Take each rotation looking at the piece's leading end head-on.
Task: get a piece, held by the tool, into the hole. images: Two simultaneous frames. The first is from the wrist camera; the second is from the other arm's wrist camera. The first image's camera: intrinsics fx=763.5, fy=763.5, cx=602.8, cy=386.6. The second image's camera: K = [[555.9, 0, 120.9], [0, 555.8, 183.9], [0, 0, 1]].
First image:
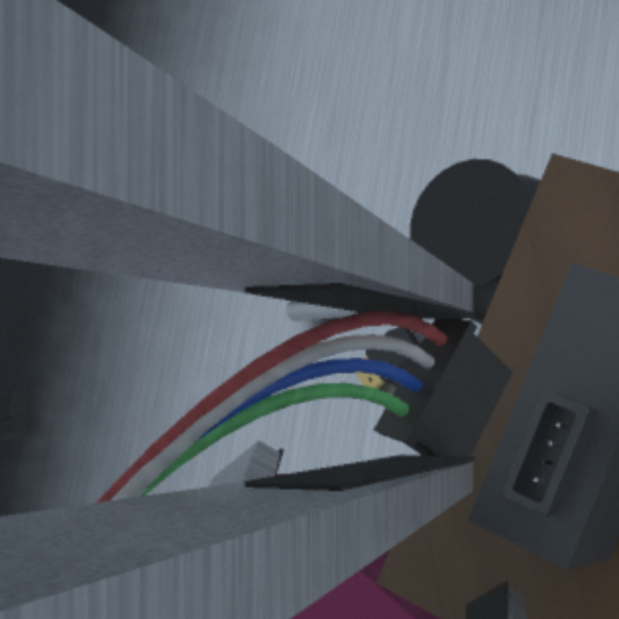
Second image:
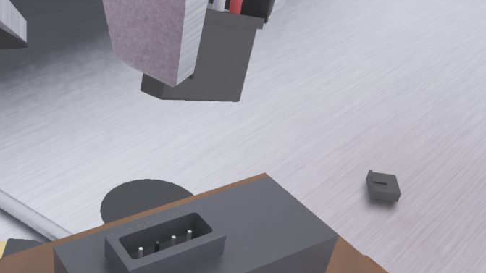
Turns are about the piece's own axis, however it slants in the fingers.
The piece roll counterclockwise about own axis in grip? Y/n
yes
